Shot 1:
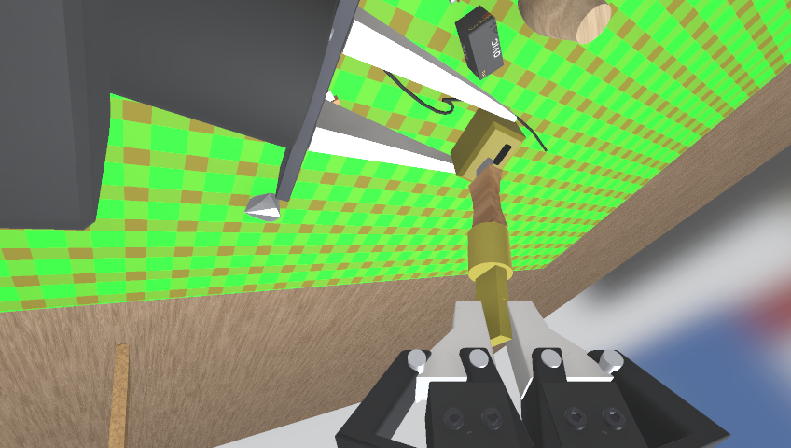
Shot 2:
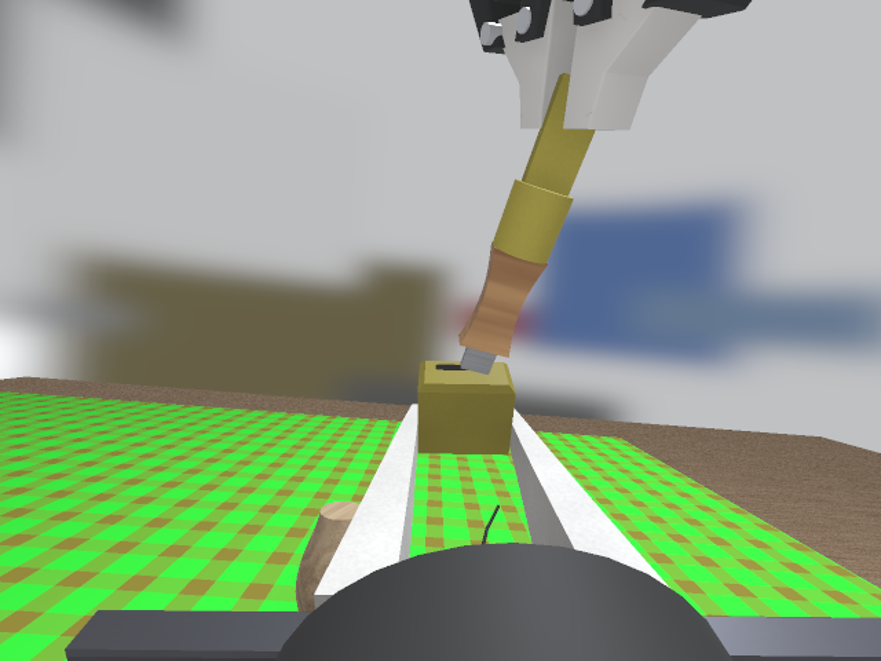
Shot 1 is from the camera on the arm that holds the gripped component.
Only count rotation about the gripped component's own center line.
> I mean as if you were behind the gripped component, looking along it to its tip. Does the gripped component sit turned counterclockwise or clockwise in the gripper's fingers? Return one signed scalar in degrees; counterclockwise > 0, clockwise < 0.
-24
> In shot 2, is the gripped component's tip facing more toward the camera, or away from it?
Away
